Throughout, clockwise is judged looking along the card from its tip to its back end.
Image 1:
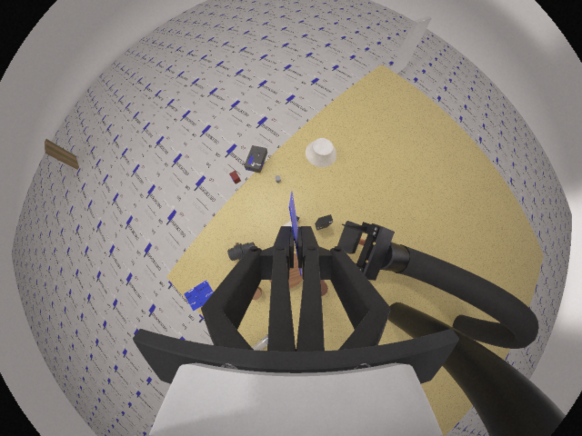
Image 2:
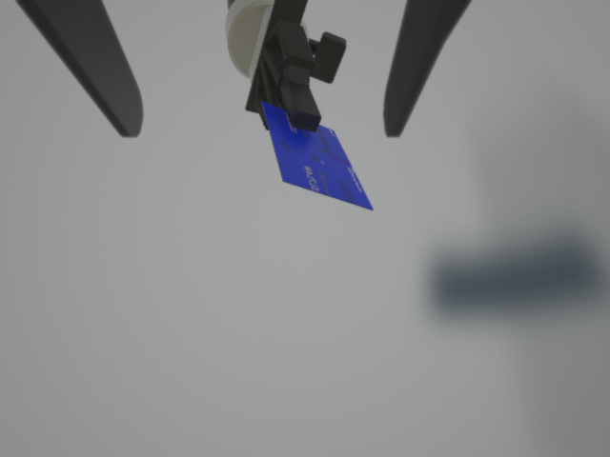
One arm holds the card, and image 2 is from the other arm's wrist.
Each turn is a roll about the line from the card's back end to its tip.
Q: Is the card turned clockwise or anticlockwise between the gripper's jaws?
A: clockwise
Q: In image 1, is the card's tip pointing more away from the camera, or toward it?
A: away
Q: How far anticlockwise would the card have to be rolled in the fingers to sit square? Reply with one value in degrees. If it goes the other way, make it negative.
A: 9
